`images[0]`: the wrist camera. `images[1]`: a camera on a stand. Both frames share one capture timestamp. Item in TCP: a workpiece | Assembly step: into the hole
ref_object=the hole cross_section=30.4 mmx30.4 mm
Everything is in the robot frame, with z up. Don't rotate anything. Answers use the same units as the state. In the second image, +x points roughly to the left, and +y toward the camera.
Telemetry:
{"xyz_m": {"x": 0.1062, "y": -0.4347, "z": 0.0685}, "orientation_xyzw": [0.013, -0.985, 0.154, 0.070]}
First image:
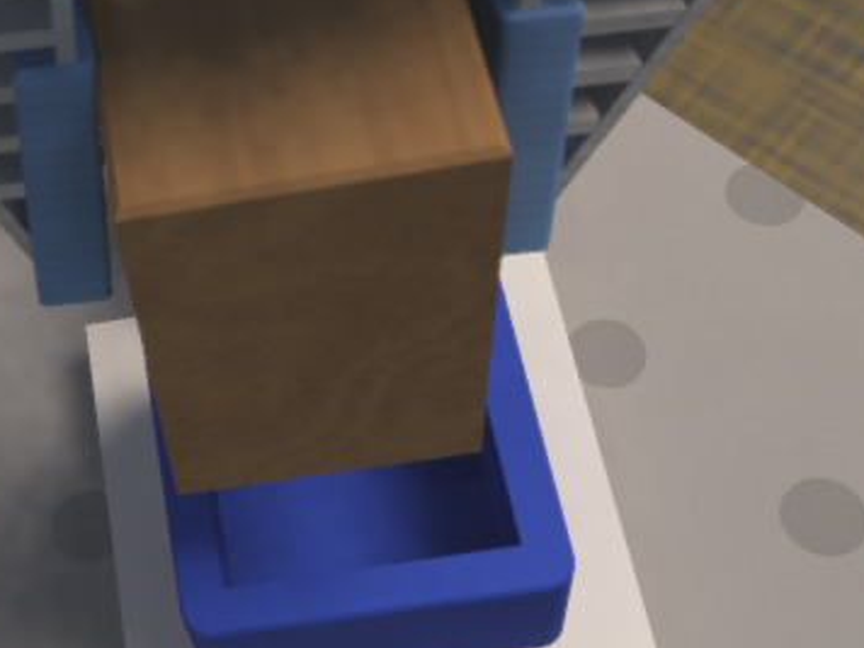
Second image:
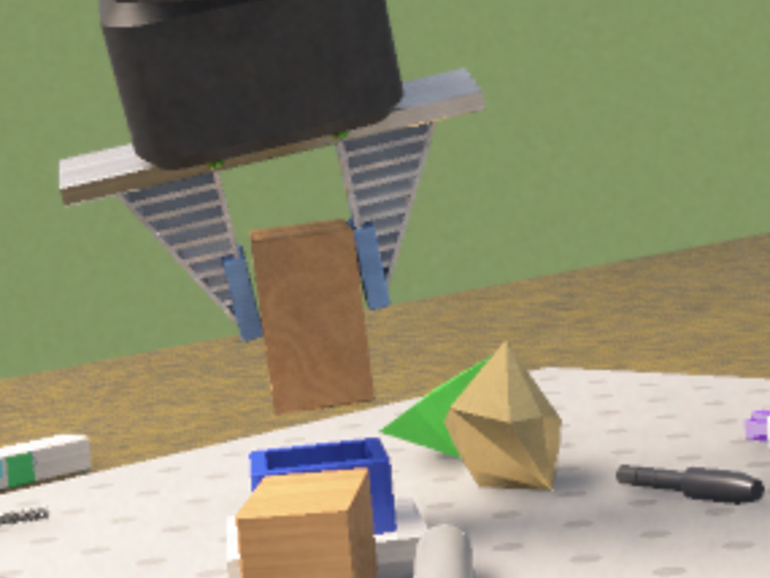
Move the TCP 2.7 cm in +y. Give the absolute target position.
{"x": 0.1062, "y": -0.4077, "z": 0.0685}
